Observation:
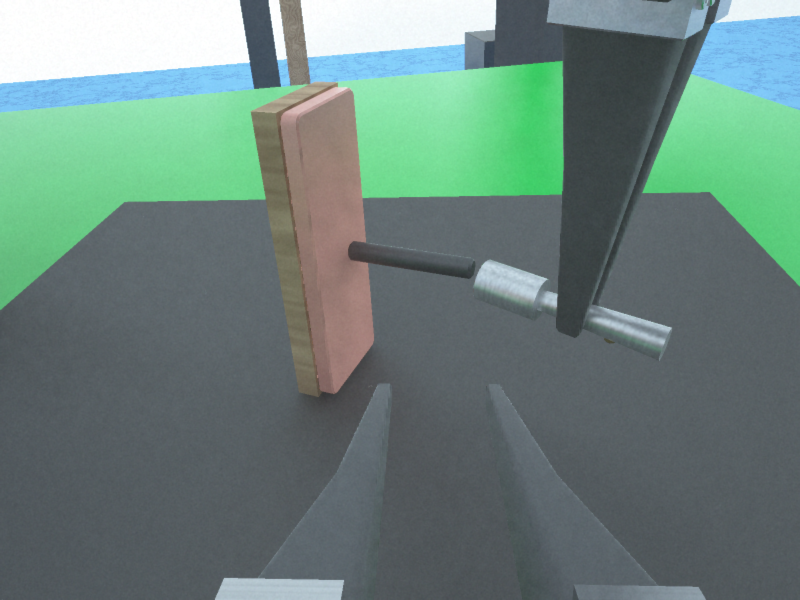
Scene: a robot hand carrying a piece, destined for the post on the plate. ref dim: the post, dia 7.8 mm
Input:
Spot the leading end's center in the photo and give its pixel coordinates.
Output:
(483, 279)
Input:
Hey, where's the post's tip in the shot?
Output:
(473, 268)
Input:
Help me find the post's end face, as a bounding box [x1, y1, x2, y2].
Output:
[470, 260, 475, 276]
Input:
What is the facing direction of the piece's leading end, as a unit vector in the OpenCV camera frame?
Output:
[-0.82, -0.33, 0.47]
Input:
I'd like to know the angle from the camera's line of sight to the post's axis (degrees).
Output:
76°
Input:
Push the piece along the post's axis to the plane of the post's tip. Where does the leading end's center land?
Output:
(472, 277)
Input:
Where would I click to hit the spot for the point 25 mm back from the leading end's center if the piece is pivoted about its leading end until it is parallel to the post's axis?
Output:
(552, 290)
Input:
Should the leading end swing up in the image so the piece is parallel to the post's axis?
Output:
No
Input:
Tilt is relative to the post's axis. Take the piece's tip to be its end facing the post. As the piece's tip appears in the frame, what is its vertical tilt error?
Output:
Tip tilted up
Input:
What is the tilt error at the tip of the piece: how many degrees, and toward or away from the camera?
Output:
9° away from the camera
